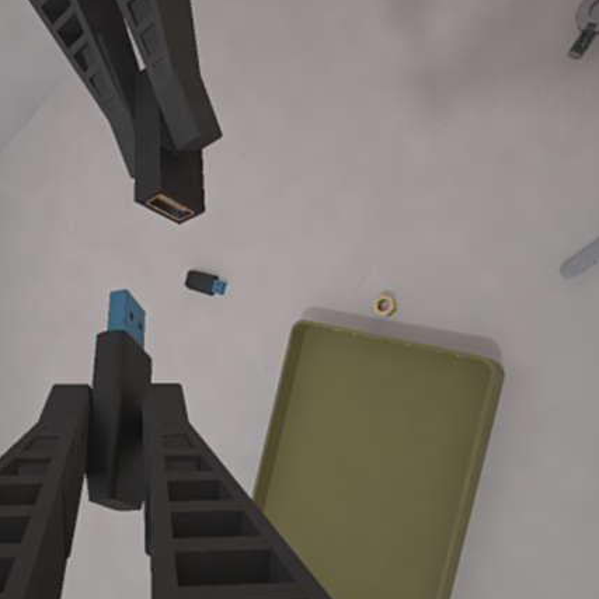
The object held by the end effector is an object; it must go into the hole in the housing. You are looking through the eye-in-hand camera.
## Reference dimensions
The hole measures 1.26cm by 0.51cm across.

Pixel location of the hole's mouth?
[170, 208]
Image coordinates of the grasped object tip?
[128, 301]
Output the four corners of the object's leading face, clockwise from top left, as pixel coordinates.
[109, 291], [127, 287], [146, 311], [129, 314]
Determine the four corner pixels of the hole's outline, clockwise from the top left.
[147, 202], [160, 195], [193, 213], [179, 219]
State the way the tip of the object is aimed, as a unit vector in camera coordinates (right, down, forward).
[0.01, -0.88, 0.47]
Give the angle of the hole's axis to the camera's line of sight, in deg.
59°
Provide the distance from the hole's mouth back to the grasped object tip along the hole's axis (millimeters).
28.2 mm
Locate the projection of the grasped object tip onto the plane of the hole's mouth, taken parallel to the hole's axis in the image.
[129, 201]
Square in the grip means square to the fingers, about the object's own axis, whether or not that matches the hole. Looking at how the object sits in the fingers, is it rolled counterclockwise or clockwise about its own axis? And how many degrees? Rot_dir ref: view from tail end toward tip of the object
Counterclockwise, 22°
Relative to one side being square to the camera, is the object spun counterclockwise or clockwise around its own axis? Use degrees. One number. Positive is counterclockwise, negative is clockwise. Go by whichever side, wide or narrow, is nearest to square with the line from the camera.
25
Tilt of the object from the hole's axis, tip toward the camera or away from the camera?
Away
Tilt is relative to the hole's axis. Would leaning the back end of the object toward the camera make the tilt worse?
Yes
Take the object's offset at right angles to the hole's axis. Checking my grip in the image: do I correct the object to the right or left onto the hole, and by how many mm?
Right, 10.9 mm
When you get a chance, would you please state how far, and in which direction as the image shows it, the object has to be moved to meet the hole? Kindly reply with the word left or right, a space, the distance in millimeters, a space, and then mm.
right 10.9 mm
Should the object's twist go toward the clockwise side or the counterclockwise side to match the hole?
counterclockwise
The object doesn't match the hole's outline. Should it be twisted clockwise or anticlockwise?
anticlockwise
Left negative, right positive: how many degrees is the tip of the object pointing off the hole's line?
2°
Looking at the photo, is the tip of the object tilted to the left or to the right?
To the right.
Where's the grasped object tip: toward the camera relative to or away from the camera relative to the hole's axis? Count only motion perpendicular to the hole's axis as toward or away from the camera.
Toward
